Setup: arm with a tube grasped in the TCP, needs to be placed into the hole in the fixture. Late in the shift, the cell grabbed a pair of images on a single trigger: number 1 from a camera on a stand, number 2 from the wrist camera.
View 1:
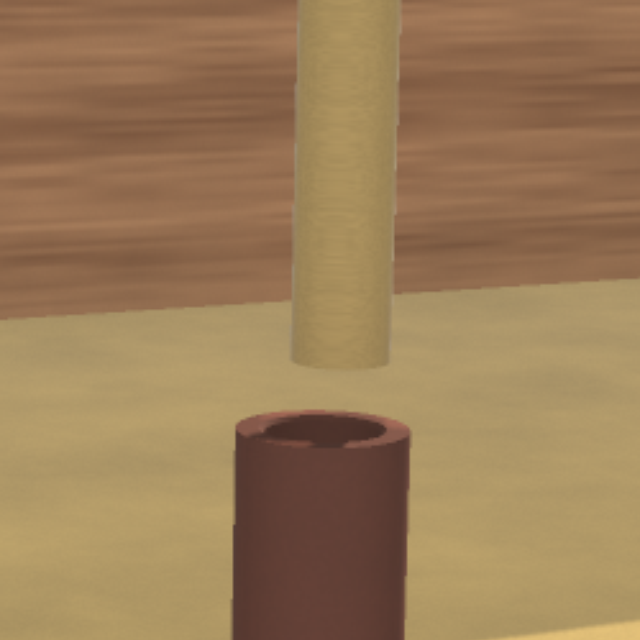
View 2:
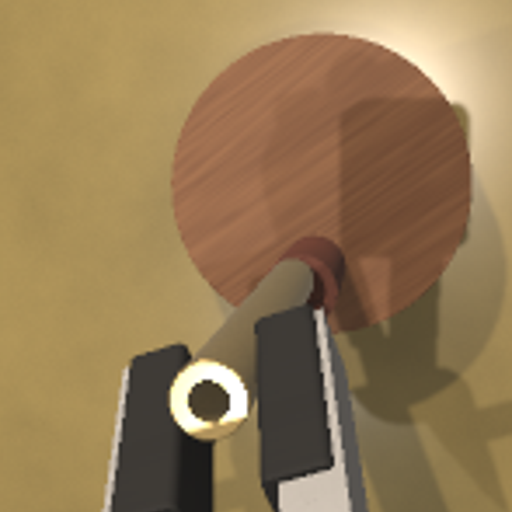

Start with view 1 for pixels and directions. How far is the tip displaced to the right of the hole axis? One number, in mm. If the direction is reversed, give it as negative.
1.9
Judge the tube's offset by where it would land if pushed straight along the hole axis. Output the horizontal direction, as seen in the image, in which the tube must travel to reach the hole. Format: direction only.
left
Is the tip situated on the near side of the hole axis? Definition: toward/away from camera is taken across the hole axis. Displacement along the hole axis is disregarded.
no
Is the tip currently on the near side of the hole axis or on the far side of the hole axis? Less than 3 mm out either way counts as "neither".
far side
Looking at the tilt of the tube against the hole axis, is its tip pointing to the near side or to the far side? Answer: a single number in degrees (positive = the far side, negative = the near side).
0
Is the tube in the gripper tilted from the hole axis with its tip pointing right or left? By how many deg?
0°
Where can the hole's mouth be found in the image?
(322, 428)
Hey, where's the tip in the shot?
(340, 360)
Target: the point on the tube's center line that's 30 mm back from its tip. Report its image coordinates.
(346, 109)
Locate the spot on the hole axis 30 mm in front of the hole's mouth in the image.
(328, 176)
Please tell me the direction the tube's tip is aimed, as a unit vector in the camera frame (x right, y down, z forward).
[-0.02, 0.98, 0.18]
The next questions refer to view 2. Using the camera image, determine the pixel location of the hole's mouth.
(299, 292)
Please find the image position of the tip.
(291, 280)
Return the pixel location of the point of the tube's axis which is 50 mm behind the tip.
(271, 310)
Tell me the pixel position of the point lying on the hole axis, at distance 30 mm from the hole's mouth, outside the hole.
(289, 309)
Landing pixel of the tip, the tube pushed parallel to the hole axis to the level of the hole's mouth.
(294, 277)
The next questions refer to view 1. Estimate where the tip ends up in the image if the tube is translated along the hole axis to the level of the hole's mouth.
(339, 421)
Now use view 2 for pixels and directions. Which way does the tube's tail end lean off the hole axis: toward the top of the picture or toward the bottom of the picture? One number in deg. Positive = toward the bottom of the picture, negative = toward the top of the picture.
0
